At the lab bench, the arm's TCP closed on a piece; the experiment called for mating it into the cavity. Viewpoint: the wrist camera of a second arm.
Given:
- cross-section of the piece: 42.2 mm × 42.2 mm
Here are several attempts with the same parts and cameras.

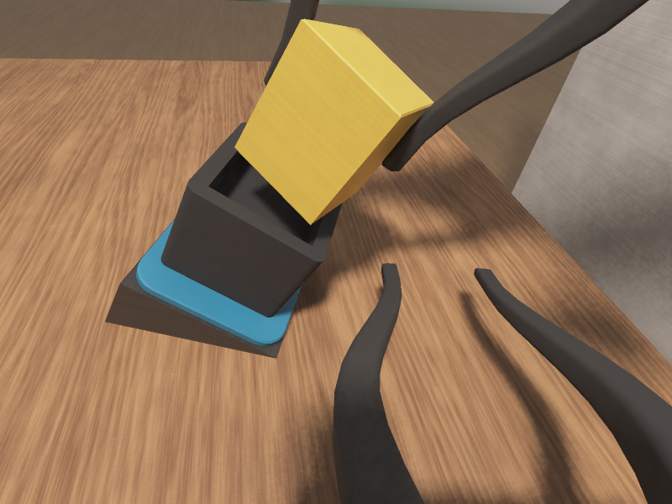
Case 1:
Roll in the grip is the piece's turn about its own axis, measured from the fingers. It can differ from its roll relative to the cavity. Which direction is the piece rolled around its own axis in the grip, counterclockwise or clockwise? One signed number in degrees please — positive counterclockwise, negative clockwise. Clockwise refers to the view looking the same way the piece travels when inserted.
-21
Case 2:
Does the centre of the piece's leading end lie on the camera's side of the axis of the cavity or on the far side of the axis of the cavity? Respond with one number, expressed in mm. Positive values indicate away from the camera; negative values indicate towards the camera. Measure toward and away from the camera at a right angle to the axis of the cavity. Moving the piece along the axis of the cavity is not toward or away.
+3.3
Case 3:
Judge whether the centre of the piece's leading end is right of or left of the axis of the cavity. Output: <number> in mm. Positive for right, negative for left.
+4.7
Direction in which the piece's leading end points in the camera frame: [-0.55, 0.57, 0.61]

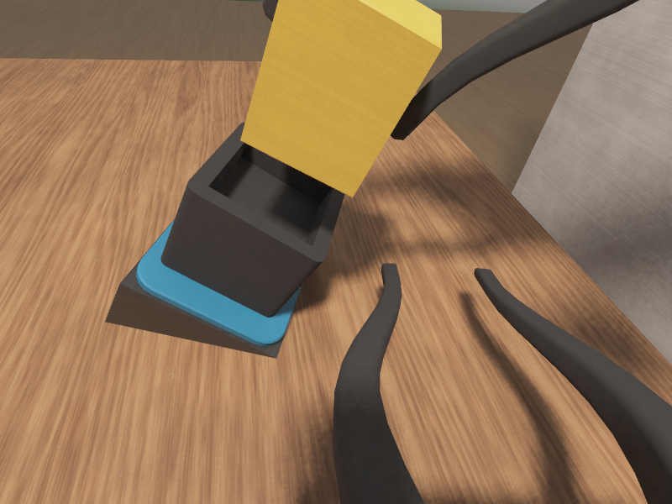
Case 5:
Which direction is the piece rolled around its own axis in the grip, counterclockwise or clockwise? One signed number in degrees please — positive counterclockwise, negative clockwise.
+8
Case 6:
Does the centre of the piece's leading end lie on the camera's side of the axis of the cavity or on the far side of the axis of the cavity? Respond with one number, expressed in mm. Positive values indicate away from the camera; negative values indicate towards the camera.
-3.1
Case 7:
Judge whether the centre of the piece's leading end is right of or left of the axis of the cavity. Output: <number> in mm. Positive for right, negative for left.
+2.5
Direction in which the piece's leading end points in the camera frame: [-0.40, 0.63, 0.67]

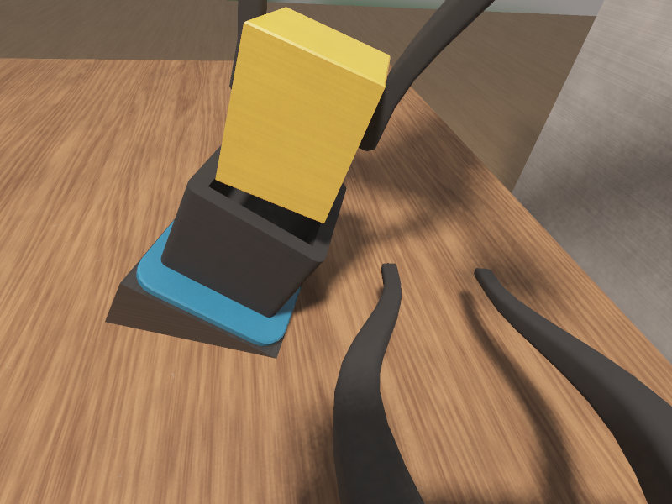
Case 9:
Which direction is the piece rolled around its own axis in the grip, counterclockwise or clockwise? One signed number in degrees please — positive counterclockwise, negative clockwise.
0
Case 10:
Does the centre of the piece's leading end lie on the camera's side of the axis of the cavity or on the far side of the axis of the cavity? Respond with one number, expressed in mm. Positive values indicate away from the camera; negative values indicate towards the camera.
-5.0
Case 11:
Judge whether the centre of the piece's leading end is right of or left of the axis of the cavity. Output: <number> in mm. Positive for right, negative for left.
-0.1
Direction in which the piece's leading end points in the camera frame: [-0.35, 0.70, 0.62]

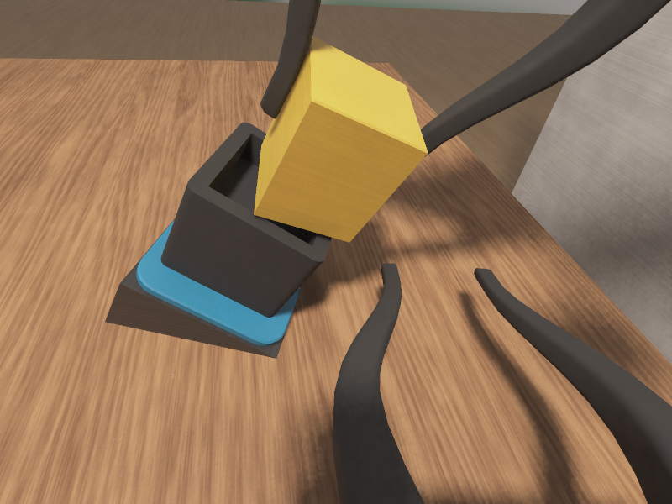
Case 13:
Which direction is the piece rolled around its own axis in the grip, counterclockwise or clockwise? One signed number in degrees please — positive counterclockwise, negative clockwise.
+17
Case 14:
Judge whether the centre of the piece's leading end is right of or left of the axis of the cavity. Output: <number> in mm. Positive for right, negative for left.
+10.4
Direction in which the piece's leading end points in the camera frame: [-0.47, 0.56, 0.69]

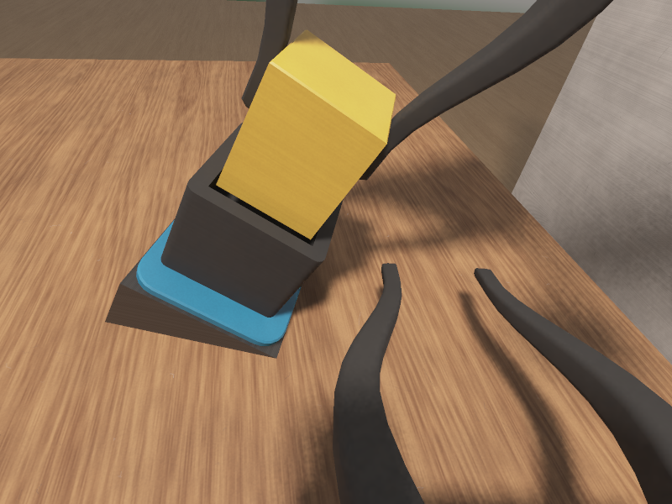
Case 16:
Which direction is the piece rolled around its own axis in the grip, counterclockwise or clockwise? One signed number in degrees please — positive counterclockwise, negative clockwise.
0
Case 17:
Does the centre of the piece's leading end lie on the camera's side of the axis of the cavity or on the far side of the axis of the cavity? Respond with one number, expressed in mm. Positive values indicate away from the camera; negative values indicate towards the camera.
0.0
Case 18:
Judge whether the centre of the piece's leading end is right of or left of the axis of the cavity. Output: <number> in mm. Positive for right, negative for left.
0.0
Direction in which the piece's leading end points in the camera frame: [-0.51, 0.57, 0.65]

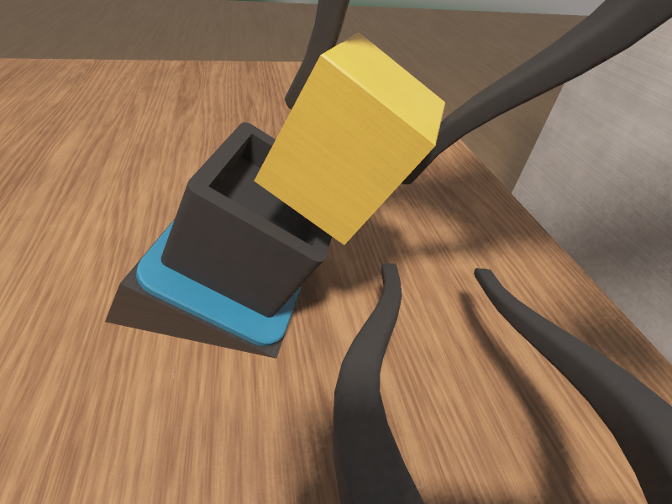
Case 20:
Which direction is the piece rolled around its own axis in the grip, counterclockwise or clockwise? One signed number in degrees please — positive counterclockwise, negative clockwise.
-7
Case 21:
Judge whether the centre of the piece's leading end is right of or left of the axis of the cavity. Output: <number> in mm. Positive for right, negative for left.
+14.1
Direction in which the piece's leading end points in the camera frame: [-0.51, 0.57, 0.65]

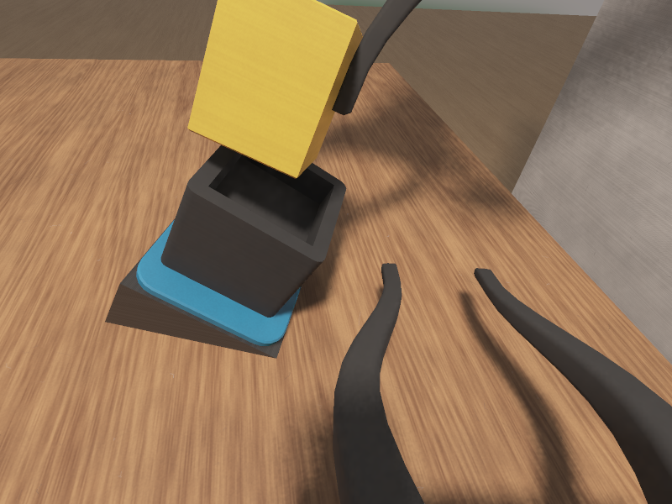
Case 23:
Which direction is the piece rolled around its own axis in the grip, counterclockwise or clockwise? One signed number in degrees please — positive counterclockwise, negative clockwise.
-5
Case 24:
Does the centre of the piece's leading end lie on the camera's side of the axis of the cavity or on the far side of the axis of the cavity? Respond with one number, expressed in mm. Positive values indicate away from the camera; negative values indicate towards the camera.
+1.3
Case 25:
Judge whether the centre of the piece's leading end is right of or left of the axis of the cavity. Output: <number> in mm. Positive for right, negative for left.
-14.8
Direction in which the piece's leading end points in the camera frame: [-0.39, 0.82, 0.41]

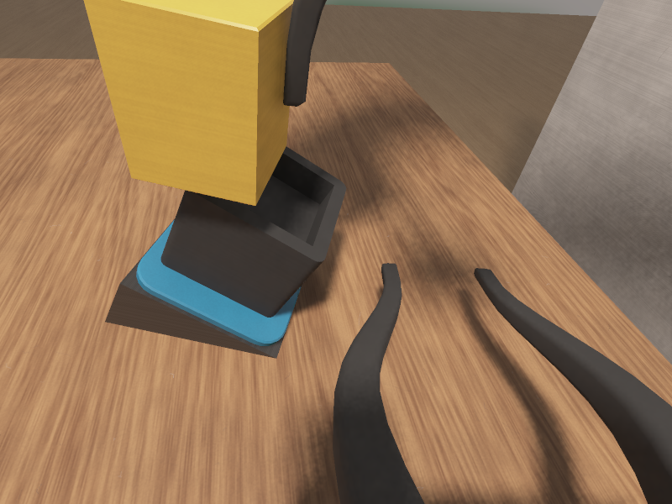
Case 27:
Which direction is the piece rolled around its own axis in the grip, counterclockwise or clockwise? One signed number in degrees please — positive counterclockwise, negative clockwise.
-16
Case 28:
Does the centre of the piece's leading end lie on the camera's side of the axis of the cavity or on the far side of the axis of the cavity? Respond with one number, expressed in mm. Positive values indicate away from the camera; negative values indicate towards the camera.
-15.0
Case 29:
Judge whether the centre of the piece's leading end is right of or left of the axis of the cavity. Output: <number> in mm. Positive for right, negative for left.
-25.8
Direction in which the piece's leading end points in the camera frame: [-0.16, 0.70, 0.69]
